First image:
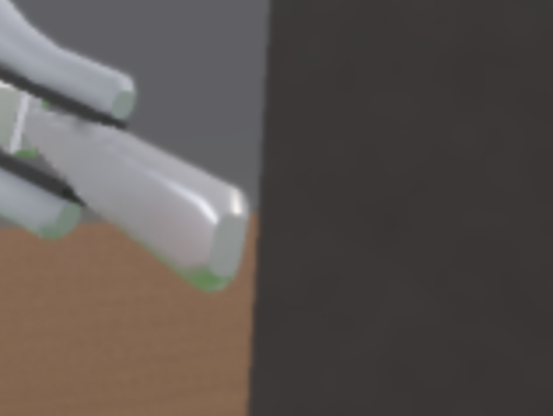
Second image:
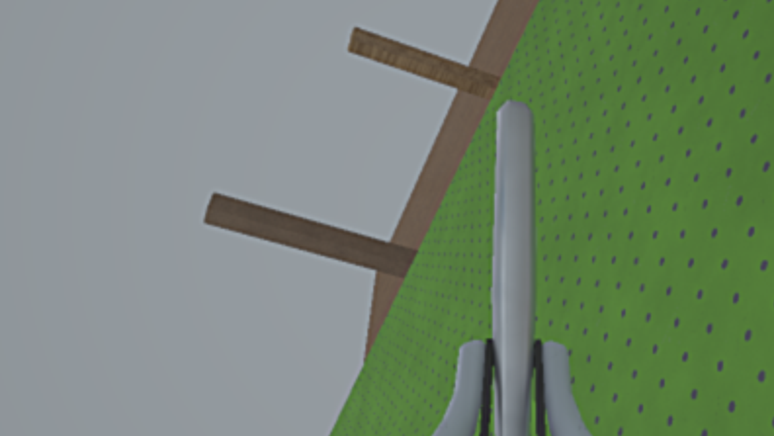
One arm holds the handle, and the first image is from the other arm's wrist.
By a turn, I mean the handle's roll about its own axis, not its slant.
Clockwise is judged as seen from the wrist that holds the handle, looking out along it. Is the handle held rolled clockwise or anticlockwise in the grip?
Clockwise
